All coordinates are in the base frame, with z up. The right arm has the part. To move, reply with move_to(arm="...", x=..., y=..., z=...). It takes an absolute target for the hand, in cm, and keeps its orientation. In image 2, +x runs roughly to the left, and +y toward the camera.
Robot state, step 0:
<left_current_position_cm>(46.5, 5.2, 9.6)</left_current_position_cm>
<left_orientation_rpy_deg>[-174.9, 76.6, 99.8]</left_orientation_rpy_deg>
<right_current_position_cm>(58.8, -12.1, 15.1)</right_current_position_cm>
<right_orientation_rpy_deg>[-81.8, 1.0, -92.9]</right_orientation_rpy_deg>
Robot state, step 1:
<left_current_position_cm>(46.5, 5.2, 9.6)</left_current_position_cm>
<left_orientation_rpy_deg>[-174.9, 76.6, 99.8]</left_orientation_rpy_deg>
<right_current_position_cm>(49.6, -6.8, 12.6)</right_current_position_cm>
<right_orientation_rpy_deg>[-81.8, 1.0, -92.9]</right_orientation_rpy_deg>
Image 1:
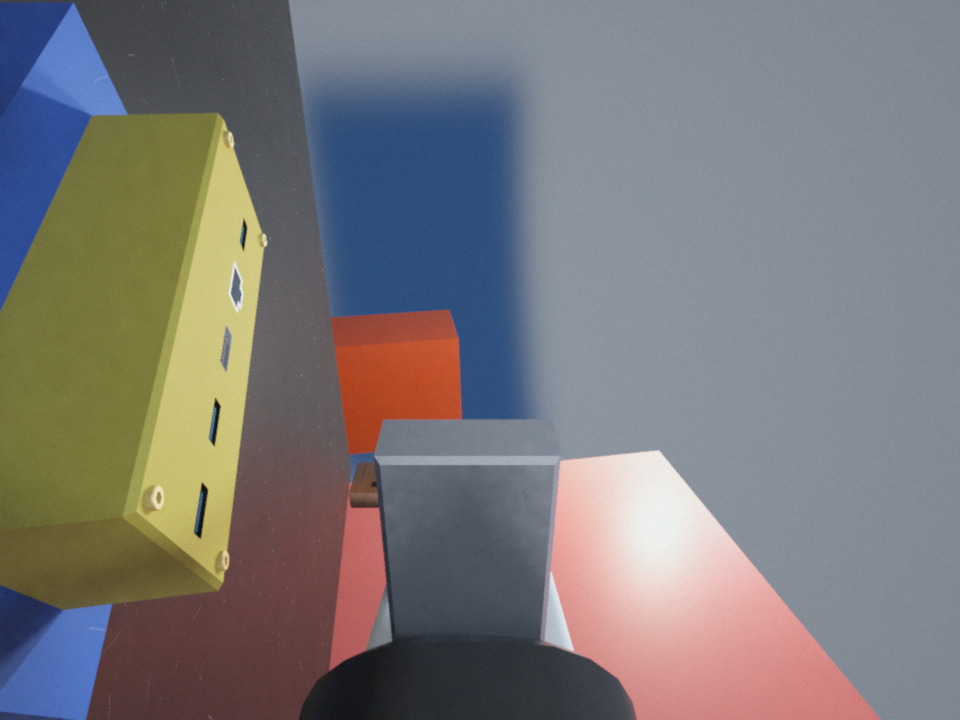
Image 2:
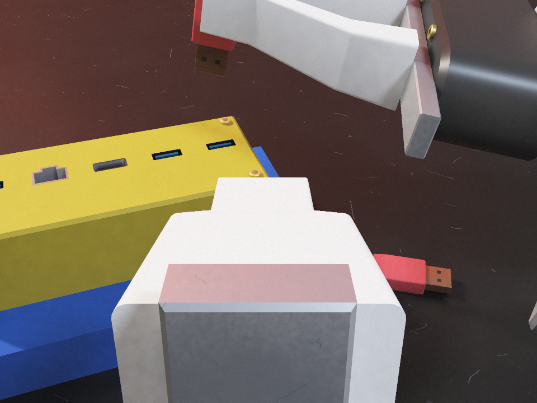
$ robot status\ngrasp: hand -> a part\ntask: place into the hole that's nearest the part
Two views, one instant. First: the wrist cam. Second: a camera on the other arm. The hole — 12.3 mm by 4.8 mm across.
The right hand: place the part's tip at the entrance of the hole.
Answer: move_to(arm="right", x=49.3, y=-6.8, z=9.1)
